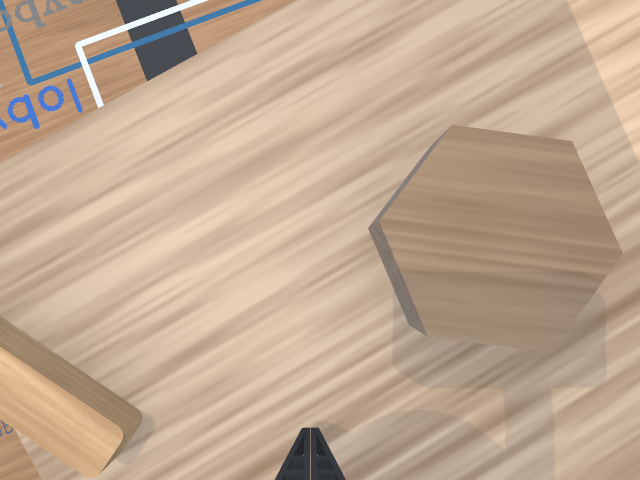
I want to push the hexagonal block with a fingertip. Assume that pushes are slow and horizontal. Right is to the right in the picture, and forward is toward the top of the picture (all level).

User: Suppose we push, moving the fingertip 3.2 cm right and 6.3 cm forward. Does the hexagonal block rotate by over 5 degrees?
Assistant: Yes
